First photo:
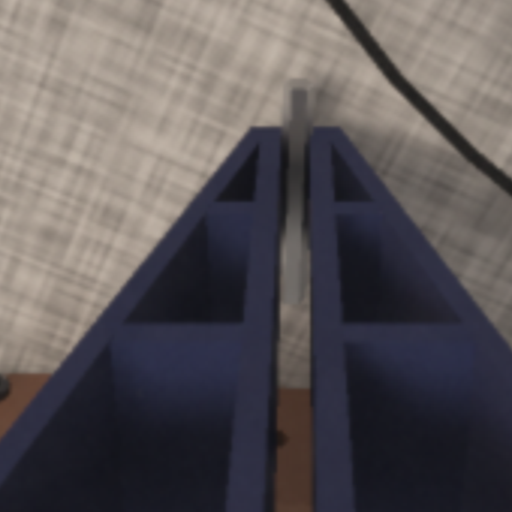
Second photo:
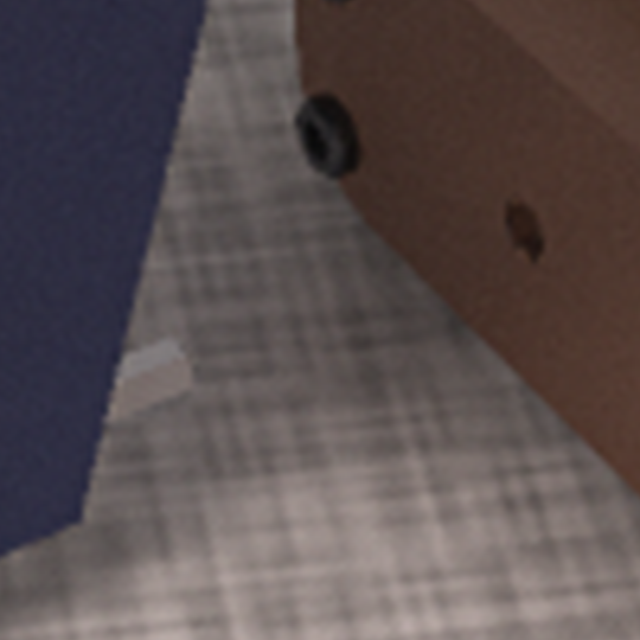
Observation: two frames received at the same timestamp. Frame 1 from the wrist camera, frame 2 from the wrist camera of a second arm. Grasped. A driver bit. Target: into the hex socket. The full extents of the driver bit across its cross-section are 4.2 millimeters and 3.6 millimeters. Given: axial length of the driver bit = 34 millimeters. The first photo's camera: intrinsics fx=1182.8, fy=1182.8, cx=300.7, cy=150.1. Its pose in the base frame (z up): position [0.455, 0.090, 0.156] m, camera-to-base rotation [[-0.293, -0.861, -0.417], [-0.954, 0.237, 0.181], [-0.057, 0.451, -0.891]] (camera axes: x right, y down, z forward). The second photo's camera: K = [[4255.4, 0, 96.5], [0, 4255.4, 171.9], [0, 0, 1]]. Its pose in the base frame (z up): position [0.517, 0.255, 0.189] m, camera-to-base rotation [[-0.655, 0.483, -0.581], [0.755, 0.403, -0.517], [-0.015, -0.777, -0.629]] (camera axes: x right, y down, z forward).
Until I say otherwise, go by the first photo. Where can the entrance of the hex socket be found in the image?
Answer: (275, 437)

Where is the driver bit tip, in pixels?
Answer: (291, 298)

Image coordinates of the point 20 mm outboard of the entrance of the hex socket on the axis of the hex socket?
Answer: (277, 330)

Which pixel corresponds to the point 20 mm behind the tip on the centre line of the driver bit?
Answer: (295, 176)

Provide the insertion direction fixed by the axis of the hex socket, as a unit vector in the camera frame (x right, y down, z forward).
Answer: [-0.03, 0.89, 0.45]

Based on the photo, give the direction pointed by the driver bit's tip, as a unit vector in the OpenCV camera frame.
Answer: [-0.03, 0.89, 0.45]

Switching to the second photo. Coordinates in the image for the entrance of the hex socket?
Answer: (523, 229)

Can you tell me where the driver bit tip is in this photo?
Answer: (183, 367)

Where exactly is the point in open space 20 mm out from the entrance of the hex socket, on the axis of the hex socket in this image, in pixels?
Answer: (258, 336)

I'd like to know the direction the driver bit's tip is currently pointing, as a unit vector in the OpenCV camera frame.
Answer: [0.87, -0.33, 0.38]

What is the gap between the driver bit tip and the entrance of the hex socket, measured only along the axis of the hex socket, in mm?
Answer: 24.4

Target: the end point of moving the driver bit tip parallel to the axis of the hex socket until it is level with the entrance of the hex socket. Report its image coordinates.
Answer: (506, 235)

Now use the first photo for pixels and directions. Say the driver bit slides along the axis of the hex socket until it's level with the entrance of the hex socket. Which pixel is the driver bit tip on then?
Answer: (287, 430)

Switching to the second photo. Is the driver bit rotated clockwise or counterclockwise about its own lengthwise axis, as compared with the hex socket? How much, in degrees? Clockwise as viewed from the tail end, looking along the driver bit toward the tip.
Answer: Can't tell exactly from this view: probably between 19 deg clockwise and 11 deg counterclockwise. I'd look again from closer, or from another side.

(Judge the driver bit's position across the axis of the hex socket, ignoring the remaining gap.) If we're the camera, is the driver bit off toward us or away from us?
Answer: away from us

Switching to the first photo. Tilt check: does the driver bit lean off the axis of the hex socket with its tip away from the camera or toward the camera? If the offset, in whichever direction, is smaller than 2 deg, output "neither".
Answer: neither

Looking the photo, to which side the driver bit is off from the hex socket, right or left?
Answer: Right

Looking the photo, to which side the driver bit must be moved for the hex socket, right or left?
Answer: Left
